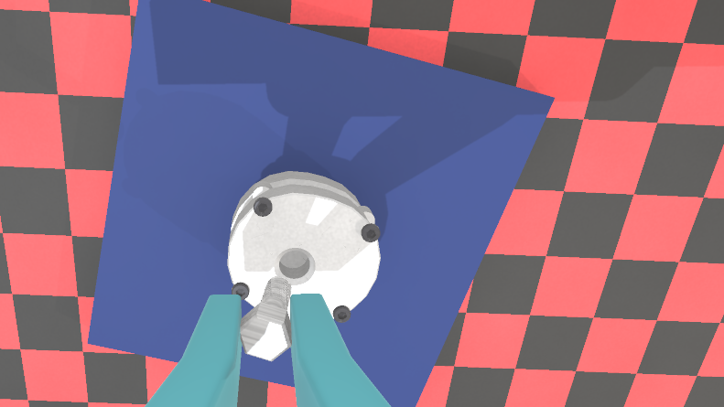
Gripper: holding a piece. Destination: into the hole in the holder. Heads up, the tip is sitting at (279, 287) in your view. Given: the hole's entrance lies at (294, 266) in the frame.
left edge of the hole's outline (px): (279, 268)
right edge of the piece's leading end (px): (291, 286)
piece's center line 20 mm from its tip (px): (266, 331)
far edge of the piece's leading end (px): (280, 298)
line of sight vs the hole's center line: 25°
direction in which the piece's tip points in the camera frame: [0.16, -0.39, 0.91]
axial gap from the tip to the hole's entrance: 0.0093 m
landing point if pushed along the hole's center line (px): (278, 270)
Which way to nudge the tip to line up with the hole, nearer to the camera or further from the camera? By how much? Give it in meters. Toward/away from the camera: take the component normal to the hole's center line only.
nearer, 0.0004 m
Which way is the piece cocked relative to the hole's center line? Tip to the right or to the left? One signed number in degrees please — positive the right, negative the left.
9
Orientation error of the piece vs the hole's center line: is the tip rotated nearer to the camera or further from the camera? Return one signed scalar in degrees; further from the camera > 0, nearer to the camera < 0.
1
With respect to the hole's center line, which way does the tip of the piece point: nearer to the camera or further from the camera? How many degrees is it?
further, 1°
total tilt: 9°
